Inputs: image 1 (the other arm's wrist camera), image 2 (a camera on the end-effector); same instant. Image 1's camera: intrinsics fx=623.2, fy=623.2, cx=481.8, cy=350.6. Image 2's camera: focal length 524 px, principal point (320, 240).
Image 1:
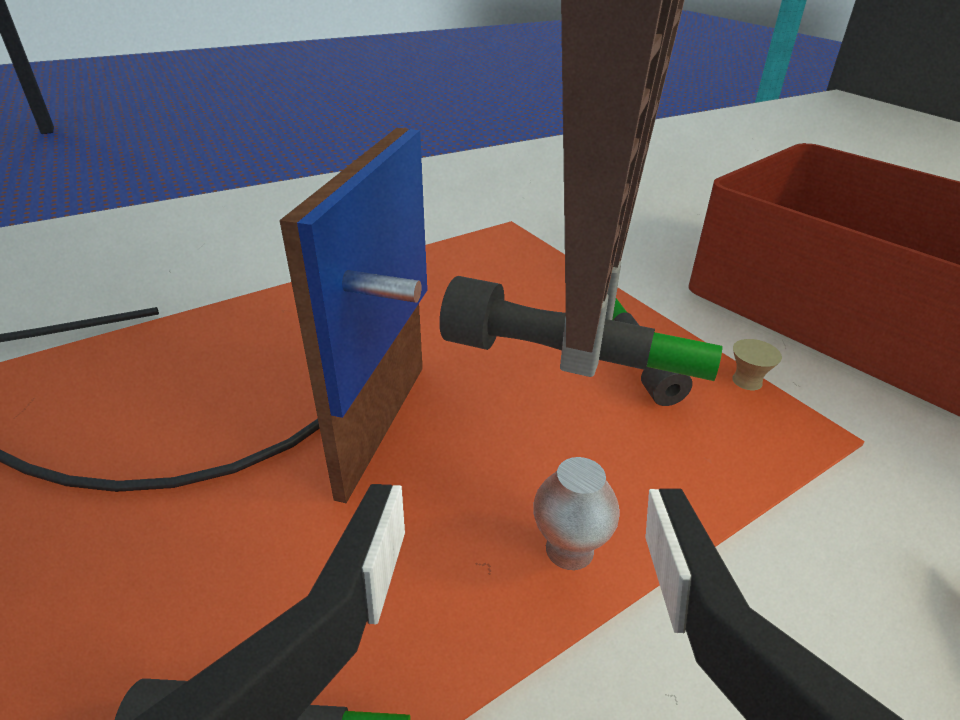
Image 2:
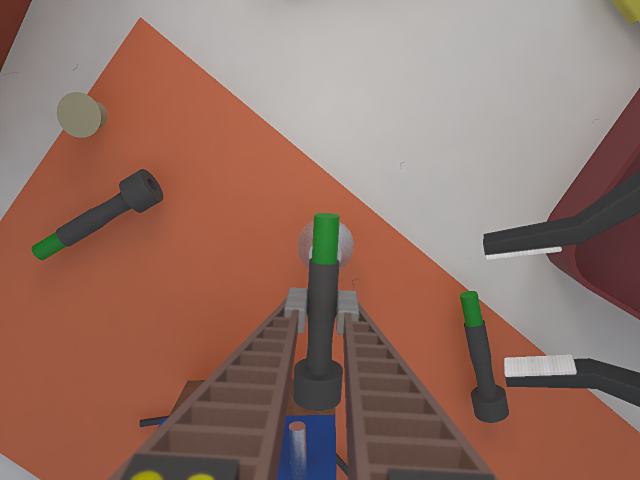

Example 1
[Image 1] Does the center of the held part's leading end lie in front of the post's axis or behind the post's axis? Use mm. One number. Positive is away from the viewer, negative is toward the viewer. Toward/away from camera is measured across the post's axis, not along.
-7.5
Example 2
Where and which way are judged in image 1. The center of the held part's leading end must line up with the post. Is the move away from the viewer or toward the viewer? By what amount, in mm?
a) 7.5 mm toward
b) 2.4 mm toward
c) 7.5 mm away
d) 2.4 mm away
c
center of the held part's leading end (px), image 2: (317, 397)
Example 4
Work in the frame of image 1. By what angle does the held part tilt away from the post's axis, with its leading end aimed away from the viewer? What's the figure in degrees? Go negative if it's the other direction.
4
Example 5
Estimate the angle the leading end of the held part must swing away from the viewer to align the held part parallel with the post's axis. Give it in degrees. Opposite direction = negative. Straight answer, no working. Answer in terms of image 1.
-4
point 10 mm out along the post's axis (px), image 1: (451, 296)
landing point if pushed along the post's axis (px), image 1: (407, 301)
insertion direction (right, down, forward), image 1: [-0.97, -0.17, 0.20]
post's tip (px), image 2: (297, 426)
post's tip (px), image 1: (417, 291)
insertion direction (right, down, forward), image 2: [0.03, 0.97, 0.24]
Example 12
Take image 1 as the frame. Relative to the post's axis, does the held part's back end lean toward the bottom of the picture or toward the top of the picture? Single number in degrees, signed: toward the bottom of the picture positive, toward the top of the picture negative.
3
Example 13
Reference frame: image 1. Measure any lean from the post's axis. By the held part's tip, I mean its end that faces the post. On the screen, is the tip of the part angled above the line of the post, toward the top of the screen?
Yes
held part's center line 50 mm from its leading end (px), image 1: (642, 347)
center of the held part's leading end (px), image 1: (451, 308)
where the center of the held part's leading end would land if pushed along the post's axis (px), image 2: (318, 428)
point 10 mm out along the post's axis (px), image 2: (295, 402)
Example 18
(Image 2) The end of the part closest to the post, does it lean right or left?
It leans left.
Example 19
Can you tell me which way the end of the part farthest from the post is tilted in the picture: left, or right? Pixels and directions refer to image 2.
Right
